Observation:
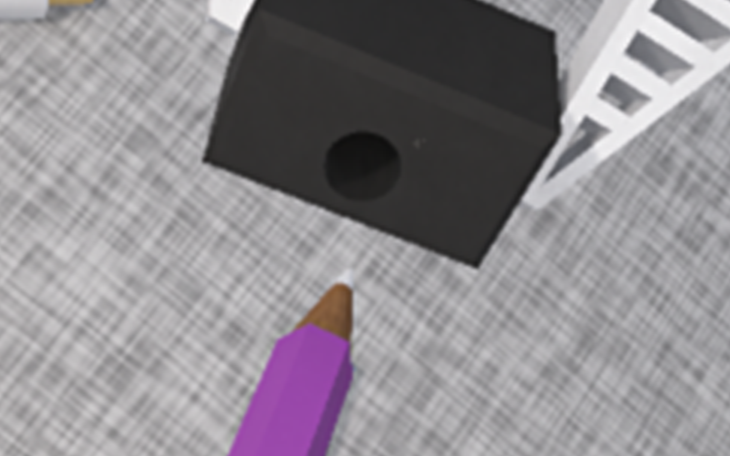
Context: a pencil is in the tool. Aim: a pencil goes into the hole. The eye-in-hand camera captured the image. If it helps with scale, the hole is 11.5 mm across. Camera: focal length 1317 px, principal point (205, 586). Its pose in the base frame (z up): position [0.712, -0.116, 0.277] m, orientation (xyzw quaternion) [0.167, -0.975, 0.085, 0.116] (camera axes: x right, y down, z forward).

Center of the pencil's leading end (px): (349, 272)
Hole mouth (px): (362, 167)
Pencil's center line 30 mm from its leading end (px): (292, 416)
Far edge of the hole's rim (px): (358, 201)
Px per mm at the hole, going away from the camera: 6.1
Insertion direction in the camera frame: [0.14, -0.75, 0.65]
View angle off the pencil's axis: 38.0 degrees
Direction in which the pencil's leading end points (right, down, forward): [0.30, -0.74, 0.61]
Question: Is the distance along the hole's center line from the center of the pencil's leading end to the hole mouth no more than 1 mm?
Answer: No
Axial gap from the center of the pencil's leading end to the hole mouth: 24 mm
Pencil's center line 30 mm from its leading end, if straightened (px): (331, 418)
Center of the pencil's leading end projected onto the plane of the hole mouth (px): (360, 178)
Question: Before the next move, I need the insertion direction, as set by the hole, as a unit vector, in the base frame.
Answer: [0.00, -0.87, -0.49]
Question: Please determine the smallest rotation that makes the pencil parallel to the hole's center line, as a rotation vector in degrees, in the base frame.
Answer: [5, -4, 7]
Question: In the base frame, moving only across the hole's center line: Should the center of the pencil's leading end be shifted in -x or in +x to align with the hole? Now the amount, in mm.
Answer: +x, 1 mm
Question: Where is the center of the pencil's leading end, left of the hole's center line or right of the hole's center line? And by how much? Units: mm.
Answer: 0 mm
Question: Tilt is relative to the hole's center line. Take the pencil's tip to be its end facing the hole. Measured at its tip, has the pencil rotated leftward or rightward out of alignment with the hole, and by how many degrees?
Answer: Rightward, 9.3°
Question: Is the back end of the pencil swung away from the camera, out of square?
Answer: Yes
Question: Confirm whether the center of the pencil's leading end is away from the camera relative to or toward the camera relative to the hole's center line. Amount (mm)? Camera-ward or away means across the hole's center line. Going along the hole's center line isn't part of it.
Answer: Away, 2 mm
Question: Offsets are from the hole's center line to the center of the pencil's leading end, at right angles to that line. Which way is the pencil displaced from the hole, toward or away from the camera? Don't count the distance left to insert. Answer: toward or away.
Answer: away
